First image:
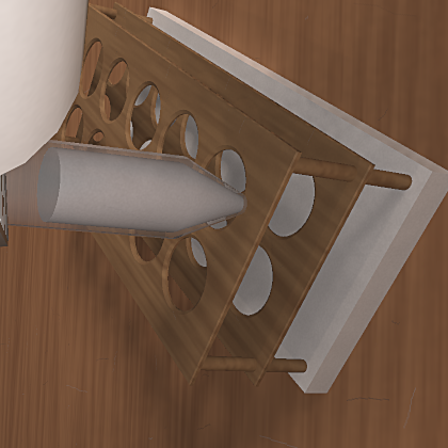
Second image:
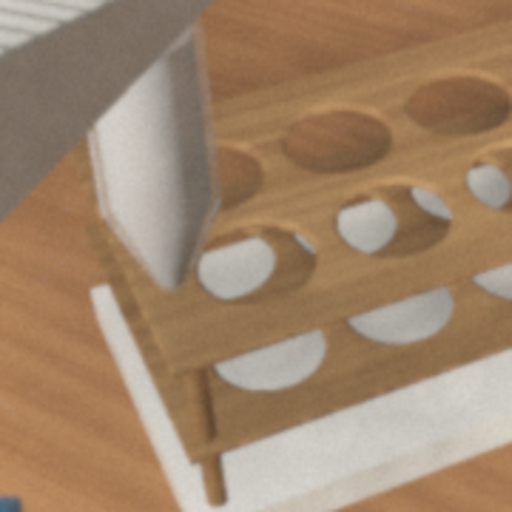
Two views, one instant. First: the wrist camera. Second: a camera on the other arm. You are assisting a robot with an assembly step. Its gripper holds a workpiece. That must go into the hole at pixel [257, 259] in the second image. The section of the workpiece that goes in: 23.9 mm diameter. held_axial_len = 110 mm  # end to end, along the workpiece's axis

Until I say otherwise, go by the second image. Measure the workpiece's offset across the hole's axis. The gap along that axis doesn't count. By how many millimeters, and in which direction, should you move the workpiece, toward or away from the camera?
8 mm away from the camera
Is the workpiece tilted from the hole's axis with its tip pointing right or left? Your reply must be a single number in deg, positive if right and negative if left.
-1.6
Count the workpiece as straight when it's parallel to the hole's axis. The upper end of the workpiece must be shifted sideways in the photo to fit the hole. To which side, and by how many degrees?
Left, 1.6°
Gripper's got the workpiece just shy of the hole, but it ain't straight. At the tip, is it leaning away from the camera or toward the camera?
Toward
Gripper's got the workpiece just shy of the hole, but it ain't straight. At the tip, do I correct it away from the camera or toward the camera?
Away
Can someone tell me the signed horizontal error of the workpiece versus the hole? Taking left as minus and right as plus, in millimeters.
-18 mm
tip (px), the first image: (241, 204)
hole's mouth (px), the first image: (218, 189)
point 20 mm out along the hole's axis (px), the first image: (165, 181)
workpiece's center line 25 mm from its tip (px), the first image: (165, 196)
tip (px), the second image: (172, 282)
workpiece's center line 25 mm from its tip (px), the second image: (159, 186)
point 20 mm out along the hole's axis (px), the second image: (248, 189)
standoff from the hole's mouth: 5 mm
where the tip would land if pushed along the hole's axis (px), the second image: (175, 299)
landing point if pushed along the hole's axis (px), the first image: (254, 206)
